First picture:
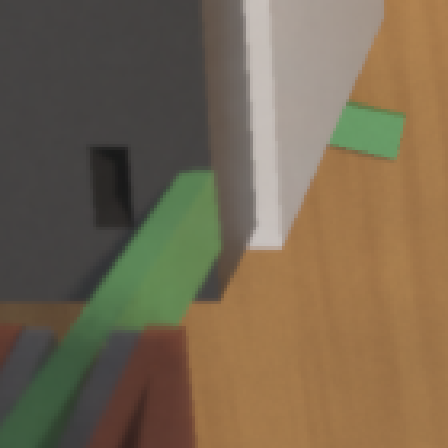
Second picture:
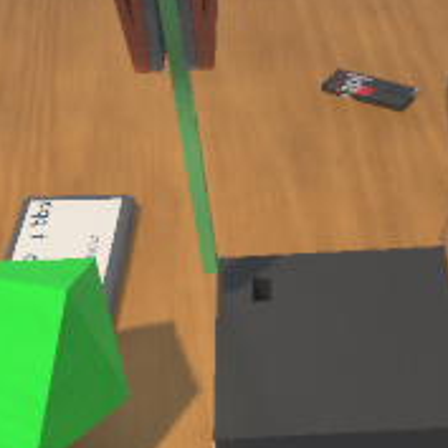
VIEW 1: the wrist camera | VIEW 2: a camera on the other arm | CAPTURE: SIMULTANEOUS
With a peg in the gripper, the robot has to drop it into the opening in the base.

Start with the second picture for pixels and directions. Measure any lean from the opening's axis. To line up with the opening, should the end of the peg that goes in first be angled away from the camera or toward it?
toward

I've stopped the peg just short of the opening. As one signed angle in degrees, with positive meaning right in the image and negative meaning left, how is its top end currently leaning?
-2°

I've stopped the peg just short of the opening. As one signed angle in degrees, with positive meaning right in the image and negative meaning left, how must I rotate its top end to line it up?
2°

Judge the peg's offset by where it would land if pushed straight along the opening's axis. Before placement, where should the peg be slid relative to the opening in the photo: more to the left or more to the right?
It should be slid more to the right.

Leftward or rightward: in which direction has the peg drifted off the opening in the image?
Leftward
